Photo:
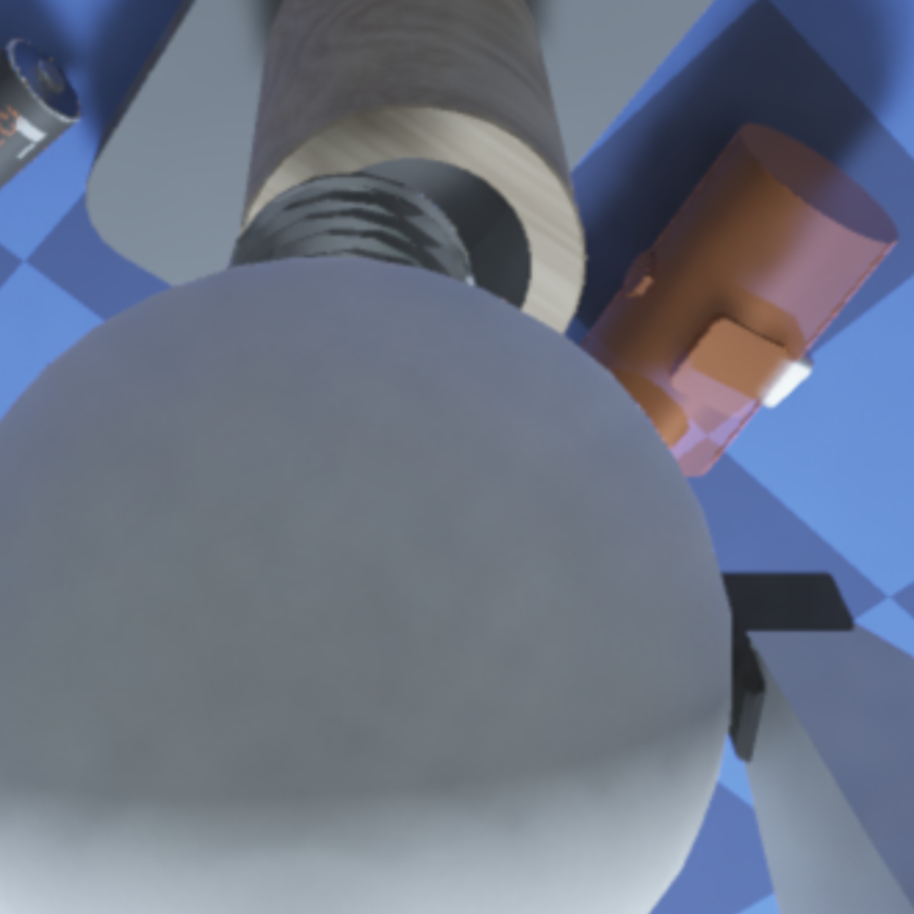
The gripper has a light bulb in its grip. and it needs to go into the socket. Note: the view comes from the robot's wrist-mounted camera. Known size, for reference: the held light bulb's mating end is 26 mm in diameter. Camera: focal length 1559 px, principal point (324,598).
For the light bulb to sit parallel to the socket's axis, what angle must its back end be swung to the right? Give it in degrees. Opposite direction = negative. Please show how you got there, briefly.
Leading end at (350,285)
50 mm back along its center line: (329,581)
If it were straight, that would be at (344,593)
The difference has a component of 14.2 px to the left
At about 12.71 px/mm, that's 14.2 / 12.71 = 1.1 mm
Its back end leans asin(1.1 / 50) = 1° that way, so its leading end points to the right
=> +1

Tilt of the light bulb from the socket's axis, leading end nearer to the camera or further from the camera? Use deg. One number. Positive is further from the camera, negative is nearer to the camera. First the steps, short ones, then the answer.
If it were straight, the light bulb would be seen about 28° from end-on
It's seen about 27° from end-on
Its back end leans 28 - 27 = 1° nearer to the camera, so its leading end points further from the camera
=> +1

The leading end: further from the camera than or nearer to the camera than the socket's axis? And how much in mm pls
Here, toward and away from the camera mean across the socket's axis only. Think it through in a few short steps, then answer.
Leading end at (350,285), socket at (410,273)
Gap along the axis ≈ 12.3 mm
Pushed straight in, it lands at (351,230)
Its miss has a component of 43.4 px nearer to the camera
Scale that way ≈ 8.24 px/mm
Offset = 43.4 / 8.24 = 5.3 mm
=> 5.3 mm nearer
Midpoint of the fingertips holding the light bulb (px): (324,607)
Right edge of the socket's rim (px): (531,270)
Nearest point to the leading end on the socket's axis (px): (412,328)
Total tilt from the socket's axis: 2 degrees
